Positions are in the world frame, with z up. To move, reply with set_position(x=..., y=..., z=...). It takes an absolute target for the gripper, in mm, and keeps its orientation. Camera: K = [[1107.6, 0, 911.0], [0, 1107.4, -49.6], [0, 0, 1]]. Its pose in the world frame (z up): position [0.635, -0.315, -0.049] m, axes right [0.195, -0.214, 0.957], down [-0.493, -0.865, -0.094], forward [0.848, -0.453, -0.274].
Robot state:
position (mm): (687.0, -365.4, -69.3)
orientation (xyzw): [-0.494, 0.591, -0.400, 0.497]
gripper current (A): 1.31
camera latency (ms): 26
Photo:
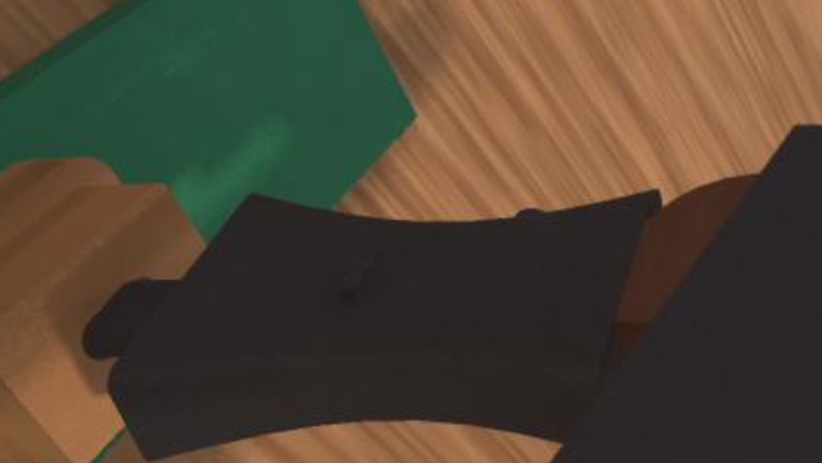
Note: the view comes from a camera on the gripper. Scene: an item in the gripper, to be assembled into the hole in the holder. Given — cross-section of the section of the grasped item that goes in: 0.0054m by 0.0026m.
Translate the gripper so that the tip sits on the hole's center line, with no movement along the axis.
set_position(x=687.9, y=-366.3, z=-69.3)
